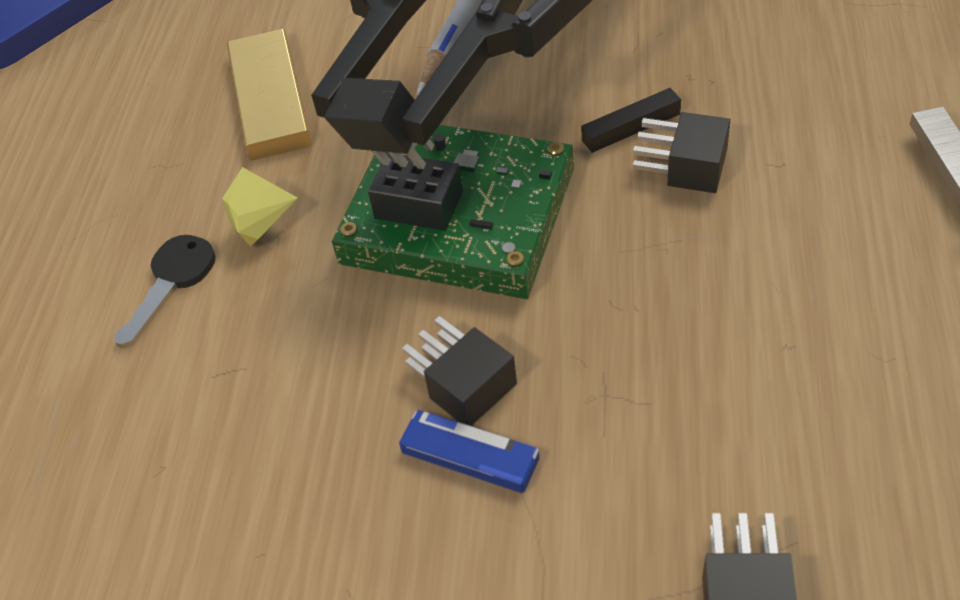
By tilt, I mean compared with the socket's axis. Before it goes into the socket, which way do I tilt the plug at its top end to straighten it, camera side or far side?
Far side

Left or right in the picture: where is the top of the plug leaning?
Left

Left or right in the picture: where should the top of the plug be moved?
Right

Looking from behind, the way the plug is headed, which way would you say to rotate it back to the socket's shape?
Counterclockwise.

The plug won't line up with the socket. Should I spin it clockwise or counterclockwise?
Spin it 8° counterclockwise.
